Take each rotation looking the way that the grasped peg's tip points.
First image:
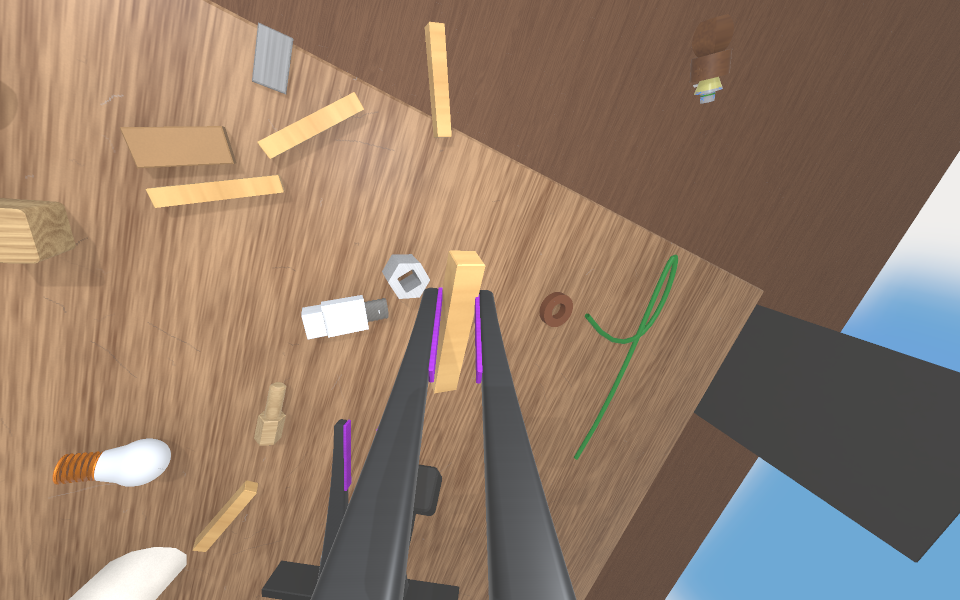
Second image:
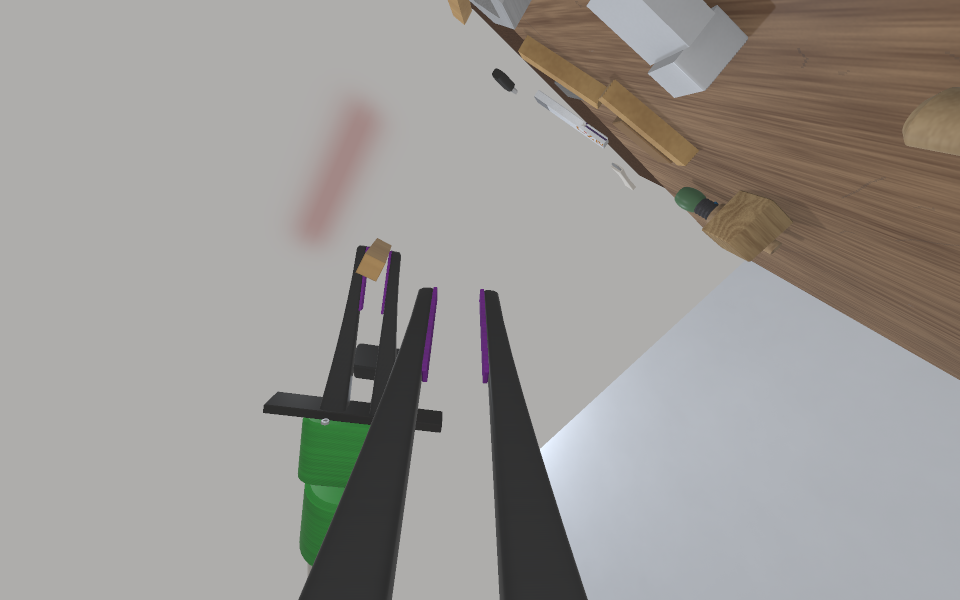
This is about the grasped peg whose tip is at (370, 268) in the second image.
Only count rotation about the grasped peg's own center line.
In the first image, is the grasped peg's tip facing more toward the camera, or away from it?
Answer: Away
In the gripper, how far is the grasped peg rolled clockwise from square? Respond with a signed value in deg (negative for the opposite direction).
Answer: -19
